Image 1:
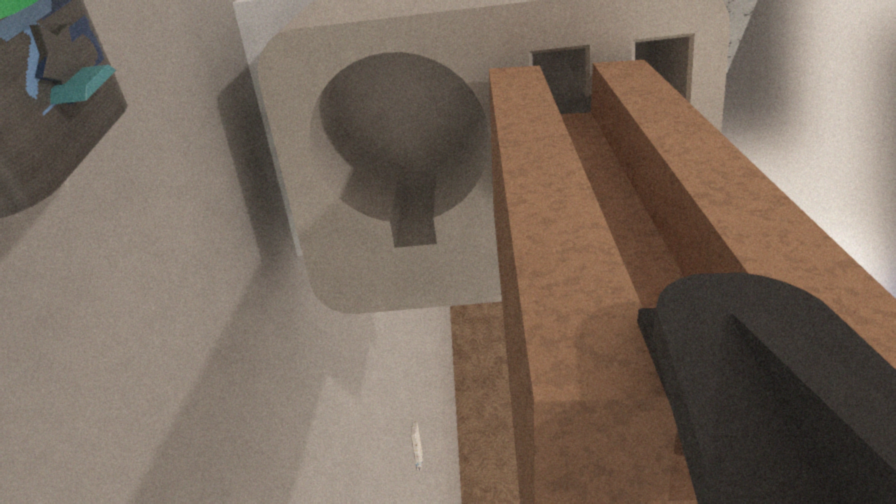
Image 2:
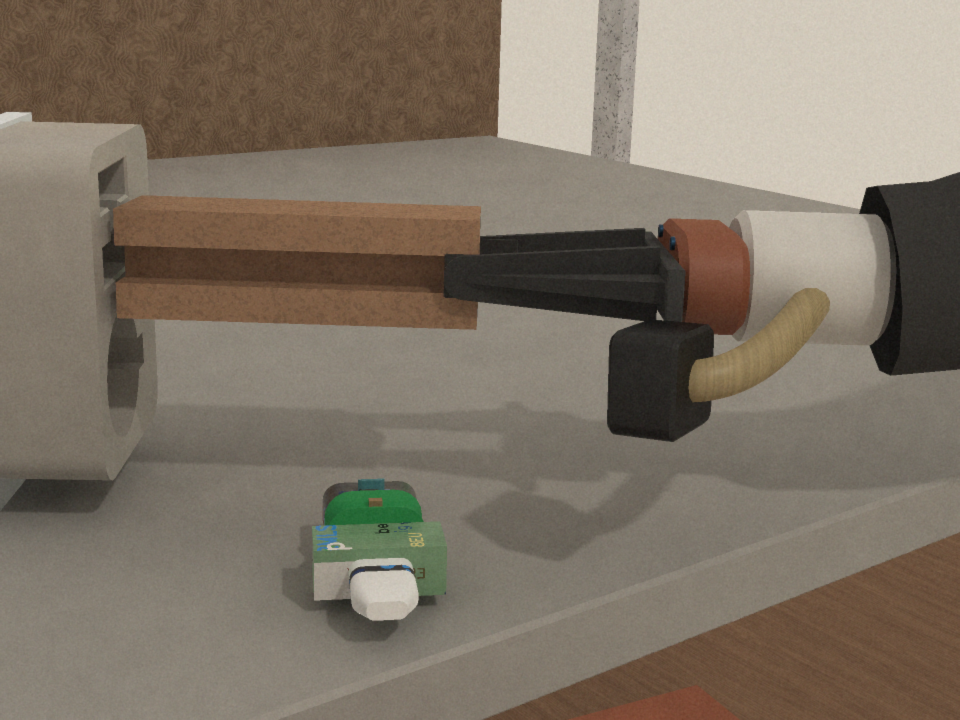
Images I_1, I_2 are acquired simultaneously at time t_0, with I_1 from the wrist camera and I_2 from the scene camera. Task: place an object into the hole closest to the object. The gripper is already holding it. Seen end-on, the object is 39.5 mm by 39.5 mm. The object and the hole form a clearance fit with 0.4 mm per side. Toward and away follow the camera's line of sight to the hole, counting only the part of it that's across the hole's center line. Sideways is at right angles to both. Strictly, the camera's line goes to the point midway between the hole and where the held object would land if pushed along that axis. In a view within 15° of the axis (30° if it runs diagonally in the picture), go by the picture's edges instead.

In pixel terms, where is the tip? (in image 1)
x=564, y=138

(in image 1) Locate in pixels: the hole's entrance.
x=610, y=121

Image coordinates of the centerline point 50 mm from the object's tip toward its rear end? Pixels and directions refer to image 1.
x=596, y=216

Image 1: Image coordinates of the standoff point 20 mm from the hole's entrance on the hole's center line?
x=626, y=147

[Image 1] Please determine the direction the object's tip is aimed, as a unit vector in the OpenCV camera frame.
[0.02, -0.47, 0.88]

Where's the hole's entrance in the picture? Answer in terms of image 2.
x=115, y=221

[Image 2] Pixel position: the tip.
x=129, y=254

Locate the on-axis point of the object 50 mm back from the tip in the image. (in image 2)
x=264, y=259

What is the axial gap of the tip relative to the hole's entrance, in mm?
3.9 mm

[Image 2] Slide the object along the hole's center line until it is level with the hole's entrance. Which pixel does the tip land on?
x=119, y=254

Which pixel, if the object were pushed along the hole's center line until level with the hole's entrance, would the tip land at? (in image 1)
x=562, y=133

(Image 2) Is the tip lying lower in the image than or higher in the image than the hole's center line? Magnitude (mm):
Lower, 12.3 mm

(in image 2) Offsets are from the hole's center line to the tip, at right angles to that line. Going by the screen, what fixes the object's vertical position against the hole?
Bring it higher

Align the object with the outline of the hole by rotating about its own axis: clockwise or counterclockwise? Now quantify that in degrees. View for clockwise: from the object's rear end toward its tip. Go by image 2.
Counterclockwise, 3°

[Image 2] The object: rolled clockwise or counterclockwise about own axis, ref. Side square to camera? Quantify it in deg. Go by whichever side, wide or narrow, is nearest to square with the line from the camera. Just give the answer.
Counterclockwise, 10°

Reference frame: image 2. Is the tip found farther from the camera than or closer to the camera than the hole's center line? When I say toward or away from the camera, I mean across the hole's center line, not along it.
Farther

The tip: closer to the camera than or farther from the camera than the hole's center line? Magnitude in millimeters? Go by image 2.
Farther, 4.7 mm

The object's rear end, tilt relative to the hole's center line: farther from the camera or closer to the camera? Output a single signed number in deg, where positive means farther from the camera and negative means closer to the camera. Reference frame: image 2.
-2

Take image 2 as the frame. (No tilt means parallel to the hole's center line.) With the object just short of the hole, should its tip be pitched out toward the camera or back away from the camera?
Out toward the camera

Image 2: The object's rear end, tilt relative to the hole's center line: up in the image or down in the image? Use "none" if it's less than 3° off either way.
none

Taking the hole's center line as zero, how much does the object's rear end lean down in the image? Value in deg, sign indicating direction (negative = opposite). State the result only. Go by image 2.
1
